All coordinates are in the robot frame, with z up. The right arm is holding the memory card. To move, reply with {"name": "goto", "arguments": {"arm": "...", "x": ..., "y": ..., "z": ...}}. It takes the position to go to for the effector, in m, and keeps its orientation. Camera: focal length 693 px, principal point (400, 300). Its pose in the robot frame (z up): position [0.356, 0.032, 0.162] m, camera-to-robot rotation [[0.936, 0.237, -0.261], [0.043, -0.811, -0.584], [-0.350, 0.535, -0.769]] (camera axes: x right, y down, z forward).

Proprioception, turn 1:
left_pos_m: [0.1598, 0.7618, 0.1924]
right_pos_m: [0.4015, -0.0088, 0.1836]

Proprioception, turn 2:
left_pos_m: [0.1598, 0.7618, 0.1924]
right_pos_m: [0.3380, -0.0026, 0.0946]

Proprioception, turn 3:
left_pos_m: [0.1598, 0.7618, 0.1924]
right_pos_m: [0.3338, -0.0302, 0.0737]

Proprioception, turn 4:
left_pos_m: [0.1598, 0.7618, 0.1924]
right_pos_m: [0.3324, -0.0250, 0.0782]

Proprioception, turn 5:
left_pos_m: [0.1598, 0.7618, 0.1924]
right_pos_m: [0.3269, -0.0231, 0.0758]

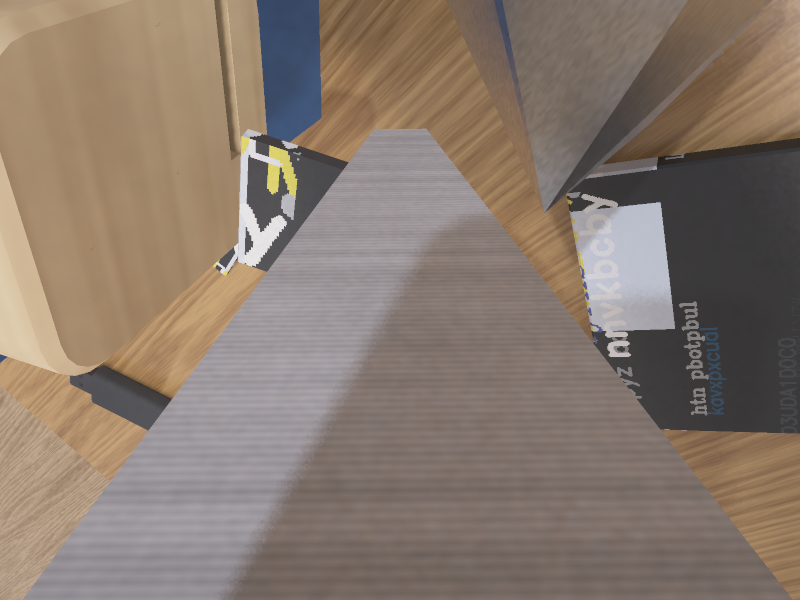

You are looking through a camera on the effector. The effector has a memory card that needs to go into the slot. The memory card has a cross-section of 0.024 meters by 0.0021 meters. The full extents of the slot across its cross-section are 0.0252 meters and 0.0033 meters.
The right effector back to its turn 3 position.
{"name": "goto", "arguments": {"arm": "right", "x": 0.3338, "y": -0.0302, "z": 0.0737}}
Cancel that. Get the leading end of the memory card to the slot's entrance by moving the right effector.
{"name": "goto", "arguments": {"arm": "right", "x": 0.3185, "y": -0.0101, "z": 0.0634}}
